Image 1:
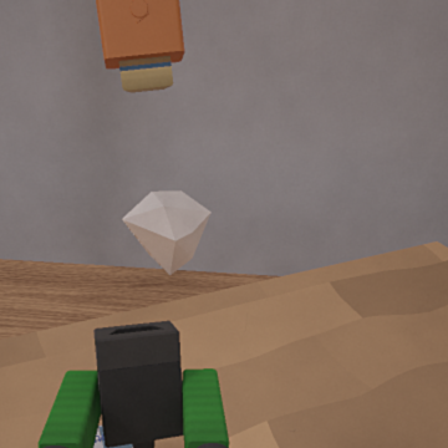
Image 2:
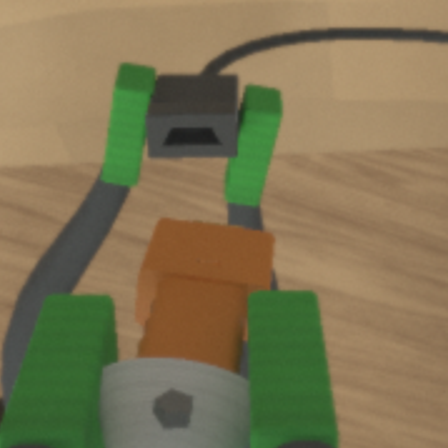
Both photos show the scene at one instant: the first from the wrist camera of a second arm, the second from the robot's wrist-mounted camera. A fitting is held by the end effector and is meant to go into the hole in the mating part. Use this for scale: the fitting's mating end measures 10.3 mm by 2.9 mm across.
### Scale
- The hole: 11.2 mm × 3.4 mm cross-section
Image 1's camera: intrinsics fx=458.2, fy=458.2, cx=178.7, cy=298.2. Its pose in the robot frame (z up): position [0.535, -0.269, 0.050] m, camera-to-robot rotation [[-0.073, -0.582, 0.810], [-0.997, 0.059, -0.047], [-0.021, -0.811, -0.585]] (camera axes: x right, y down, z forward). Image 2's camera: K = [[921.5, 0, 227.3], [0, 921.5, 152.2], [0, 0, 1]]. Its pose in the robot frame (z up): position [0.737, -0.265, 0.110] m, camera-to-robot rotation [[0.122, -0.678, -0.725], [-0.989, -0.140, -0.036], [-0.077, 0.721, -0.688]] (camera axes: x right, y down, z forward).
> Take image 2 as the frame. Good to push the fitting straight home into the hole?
No. Tilt the fitting's back end 4 degrees right, pivoting on its tip. Turn it 7 degrees counterclockwise, as seen from its back end. Shift the fitting 5.9 mm left and 6.3 mm away from the camera. Then push it straight in.
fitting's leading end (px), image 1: x=148, y=89
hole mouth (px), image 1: x=135, y=329
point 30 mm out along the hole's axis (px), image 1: x=125, y=184
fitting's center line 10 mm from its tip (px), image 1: x=141, y=36
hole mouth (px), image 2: x=191, y=136
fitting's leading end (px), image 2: x=217, y=231
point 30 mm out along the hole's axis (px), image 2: x=180, y=206
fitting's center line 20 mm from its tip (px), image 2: x=200, y=310
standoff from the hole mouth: 48.9 mm
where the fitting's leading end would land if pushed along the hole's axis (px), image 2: x=226, y=109
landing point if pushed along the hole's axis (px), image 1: x=161, y=319

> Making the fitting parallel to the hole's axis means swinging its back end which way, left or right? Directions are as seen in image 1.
right
